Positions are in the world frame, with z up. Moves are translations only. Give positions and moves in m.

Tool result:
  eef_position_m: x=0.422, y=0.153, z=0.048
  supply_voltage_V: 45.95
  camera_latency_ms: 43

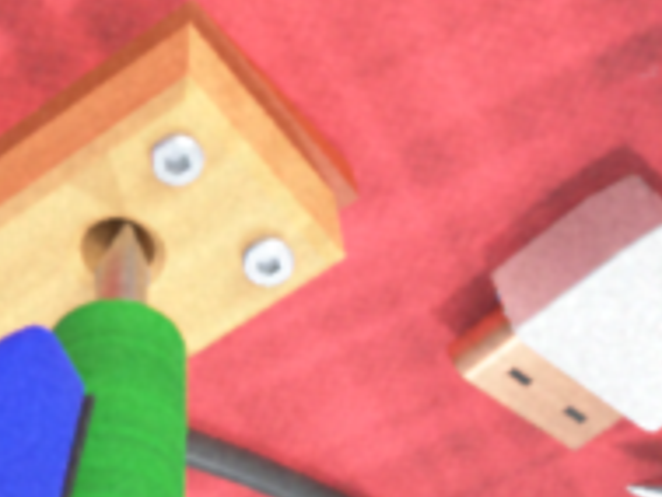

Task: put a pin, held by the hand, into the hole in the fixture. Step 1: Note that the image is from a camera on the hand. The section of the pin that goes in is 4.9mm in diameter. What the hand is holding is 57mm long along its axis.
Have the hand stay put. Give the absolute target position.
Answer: x=0.422, y=0.153, z=0.048
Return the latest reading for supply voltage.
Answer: 45.95 V
